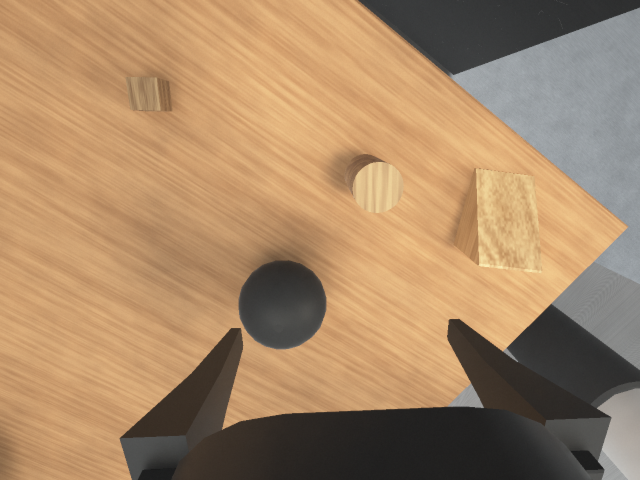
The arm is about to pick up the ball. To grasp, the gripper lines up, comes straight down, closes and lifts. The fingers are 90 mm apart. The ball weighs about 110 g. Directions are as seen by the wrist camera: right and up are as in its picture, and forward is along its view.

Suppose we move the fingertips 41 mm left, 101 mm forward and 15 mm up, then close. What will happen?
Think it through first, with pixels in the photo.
Open fingertips: (217, 277) and (340, 272)
Their height above the table: 50 mm
Way in: clear.
The fingers overlap it by 8 mm from their tips.
They meet a corner or a slope.
That's too steep for friction to hold.
Answer: It slips out as the fingers close.

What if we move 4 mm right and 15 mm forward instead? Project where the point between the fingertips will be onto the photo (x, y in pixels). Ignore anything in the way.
(351, 324)

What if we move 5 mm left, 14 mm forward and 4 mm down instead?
(332, 332)

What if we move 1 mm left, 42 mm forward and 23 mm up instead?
(338, 270)

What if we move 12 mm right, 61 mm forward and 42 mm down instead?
(356, 373)
